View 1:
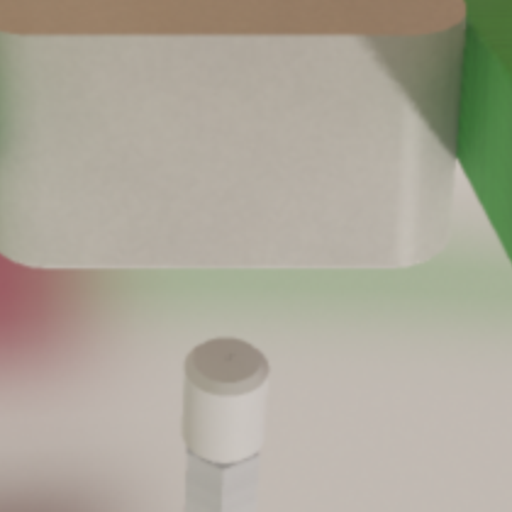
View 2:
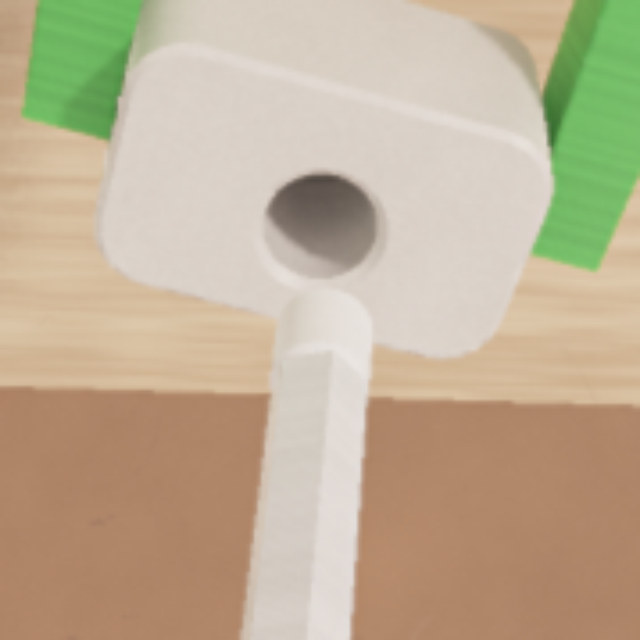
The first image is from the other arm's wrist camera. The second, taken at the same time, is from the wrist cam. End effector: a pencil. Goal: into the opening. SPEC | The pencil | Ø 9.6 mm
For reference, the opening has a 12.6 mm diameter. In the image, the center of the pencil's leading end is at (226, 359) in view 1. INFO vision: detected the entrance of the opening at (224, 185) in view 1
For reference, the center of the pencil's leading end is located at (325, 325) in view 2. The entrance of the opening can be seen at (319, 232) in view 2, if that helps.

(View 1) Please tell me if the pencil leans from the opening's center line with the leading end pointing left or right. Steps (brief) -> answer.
Leading end at (226, 359)
10 mm back along its center line: (223, 429)
If it were straight, that would be at (226, 431)
The difference has a component of 3.1 px left
At about 8.69 px/mm, that's 3.1 / 8.69 = 0.4 mm
Its tail end leans asin(0.4 / 10) = 2° that way, so its leading end points right
Final answer: Right
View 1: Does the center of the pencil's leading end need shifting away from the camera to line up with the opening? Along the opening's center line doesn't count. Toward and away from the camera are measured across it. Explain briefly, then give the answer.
View 1: leading end at (226, 359), opening at (224, 185)
View 2: leading end at (325, 325), opening at (319, 232)
Let g be the gap along the axis, d the offset away from view 1's camera, and s the offset to the right in view 1
s ≈ 0.3 mm
In view 1 it looks 19.3 mm out along the axis: 0.85 g - 0.52 d = 19.3
In view 2 it looks 8.9 mm out along the axis: 0.49 g + 0.84 d + 0.23 s = 8.9
Solving: g = 21.5 mm, d = -2.0 mm
Final answer: Yes
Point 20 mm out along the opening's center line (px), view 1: (224, 338)
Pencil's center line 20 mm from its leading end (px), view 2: (313, 443)
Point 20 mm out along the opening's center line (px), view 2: (317, 332)
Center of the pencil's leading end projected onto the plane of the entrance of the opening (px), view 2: (327, 217)
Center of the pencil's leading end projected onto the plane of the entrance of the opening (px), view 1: (227, 194)
